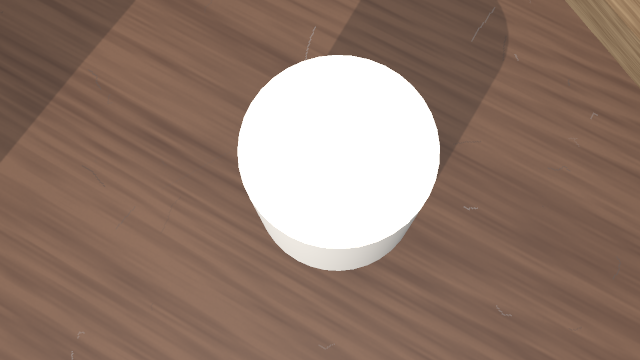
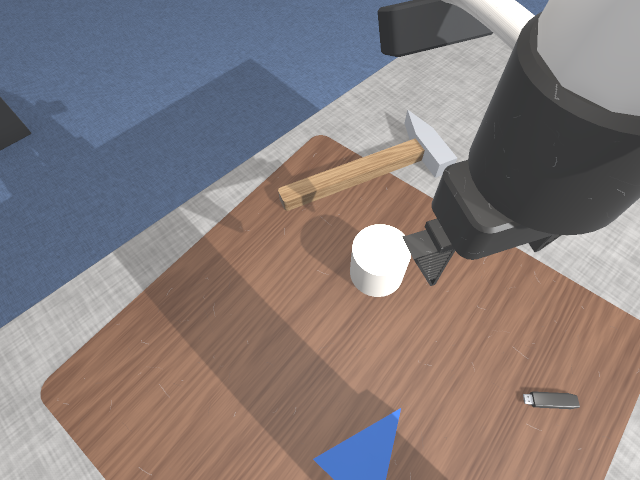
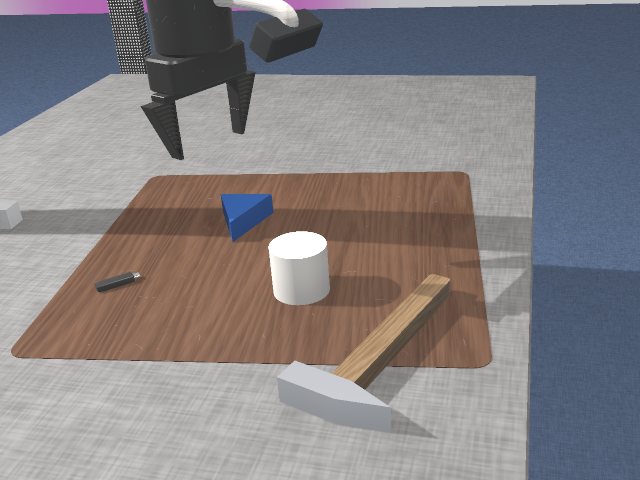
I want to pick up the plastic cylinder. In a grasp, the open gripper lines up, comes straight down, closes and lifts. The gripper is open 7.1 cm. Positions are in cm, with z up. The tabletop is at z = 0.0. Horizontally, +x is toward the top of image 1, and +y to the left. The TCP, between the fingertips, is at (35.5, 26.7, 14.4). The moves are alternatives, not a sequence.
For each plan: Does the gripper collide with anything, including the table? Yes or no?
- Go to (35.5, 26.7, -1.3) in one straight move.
Yes
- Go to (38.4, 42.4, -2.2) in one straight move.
Yes
